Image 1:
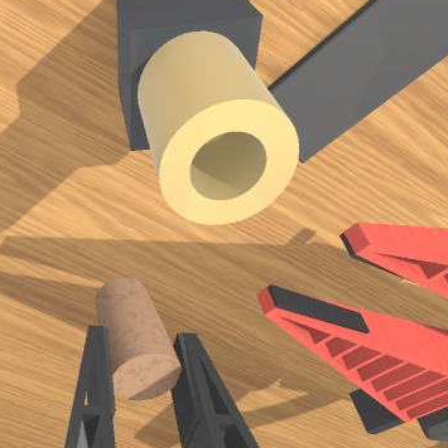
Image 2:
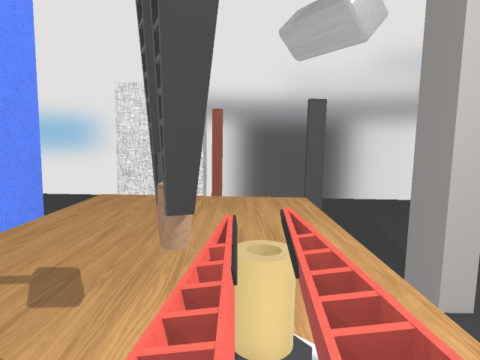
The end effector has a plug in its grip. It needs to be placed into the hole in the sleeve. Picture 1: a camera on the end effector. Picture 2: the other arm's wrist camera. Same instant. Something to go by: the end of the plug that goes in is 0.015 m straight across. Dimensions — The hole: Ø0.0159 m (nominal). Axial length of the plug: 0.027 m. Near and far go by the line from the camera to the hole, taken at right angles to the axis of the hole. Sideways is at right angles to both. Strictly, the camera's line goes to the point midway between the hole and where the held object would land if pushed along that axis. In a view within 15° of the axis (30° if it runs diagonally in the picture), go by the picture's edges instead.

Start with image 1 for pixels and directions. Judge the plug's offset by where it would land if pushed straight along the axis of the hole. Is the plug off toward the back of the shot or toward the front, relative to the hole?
Toward the back
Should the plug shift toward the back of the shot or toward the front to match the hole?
Toward the front
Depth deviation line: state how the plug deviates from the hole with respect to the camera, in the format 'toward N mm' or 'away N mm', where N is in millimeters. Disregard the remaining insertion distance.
away 26 mm
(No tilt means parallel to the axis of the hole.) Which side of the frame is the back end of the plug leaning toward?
Right
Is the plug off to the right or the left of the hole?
It's off to the left.
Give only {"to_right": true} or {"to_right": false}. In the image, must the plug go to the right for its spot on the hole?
{"to_right": true}
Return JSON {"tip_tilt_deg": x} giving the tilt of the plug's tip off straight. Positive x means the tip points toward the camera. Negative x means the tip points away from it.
{"tip_tilt_deg": 3}
